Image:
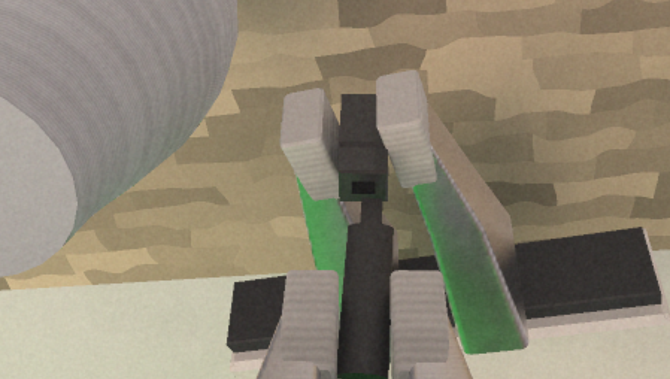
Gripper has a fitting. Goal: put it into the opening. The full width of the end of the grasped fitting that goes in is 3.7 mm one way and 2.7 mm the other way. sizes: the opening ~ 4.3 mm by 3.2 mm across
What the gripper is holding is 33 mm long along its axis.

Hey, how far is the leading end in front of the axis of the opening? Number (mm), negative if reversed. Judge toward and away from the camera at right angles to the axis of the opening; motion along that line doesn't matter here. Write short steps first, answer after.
Leading end at (372, 202), opening at (363, 187)
Gap along the axis ≈ 2.5 mm
Pushed straight in, it lands at (372, 192)
Its miss has a component of 5.1 px away from the viewer
Scale that way ≈ 3.91 px/mm
Offset = 5.1 / 3.91 = 1.3 mm
=> -1.3
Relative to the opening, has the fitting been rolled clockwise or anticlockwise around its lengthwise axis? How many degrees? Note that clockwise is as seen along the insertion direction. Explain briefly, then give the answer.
Across its leading end, its midline runs from (361, 202) to (382, 203)
Matched to the opening, that would run from (361, 202) to (382, 203)
So it's rolled about 0°
=> 0 degrees
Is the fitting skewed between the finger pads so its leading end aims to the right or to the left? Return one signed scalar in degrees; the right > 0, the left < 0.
3
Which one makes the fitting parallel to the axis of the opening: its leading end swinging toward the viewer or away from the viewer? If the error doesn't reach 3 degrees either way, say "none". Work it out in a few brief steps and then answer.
If it were straight, the fitting would be seen about 46° from end-on
It's seen about 53° from end-on
Its back end leans 53 - 46 = 7° away from the viewer, so its leading end points toward the viewer
=> away
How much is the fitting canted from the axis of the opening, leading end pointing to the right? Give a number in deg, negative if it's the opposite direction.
3
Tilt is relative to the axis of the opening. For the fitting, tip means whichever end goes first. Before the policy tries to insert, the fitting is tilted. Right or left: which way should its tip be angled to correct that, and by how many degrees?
Left, 3 degrees
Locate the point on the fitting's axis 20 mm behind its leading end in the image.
(366, 302)
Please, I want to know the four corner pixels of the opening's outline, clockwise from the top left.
(351, 181), (375, 181), (375, 193), (351, 193)
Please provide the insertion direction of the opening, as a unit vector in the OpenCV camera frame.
[0.02, -0.61, 0.79]
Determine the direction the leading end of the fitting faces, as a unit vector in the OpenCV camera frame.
[0.07, -0.69, 0.72]
